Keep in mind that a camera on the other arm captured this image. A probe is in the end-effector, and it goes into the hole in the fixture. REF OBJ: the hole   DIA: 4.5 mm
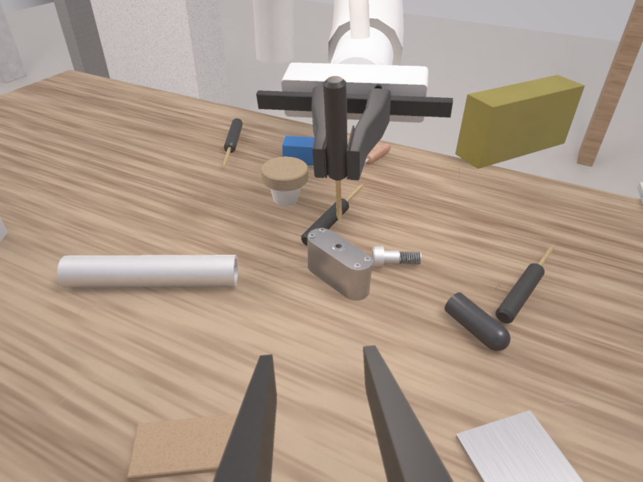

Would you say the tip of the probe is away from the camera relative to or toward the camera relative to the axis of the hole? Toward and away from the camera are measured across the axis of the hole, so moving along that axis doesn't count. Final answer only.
toward
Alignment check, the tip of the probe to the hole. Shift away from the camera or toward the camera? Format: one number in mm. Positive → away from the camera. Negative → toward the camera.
2.7
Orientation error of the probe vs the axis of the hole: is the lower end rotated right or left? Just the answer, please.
right
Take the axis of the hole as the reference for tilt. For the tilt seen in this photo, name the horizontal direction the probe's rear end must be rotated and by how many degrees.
Right, 3°
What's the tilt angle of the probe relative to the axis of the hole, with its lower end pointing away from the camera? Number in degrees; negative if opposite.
7
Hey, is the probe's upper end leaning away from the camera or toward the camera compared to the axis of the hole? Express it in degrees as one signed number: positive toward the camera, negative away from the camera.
7
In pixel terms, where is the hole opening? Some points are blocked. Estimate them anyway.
(338, 246)
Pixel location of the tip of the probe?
(339, 221)
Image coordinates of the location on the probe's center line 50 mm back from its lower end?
(337, 157)
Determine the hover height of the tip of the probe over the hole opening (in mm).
22.3 mm
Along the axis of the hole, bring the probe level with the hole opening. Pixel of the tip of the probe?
(338, 248)
